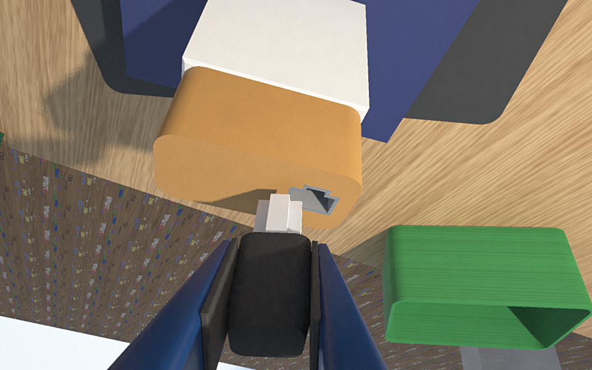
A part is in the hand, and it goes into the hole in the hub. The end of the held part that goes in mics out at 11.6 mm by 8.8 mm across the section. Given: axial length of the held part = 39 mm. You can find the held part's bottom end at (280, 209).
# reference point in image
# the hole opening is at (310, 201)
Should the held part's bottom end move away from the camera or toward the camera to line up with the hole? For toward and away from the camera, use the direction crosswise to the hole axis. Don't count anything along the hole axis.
Away

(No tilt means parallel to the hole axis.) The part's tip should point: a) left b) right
b

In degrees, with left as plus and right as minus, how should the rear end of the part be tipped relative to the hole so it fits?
+2°

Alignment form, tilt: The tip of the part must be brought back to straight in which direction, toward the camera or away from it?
The tip must be brought back 14° toward the camera.

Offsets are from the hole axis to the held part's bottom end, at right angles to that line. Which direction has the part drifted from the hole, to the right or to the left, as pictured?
It has drifted to the left.

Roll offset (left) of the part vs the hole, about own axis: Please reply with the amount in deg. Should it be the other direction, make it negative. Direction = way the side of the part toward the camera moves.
15

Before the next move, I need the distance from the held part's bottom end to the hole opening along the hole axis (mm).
4.8

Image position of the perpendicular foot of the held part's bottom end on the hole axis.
(309, 215)

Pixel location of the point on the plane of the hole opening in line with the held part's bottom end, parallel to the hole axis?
(282, 195)
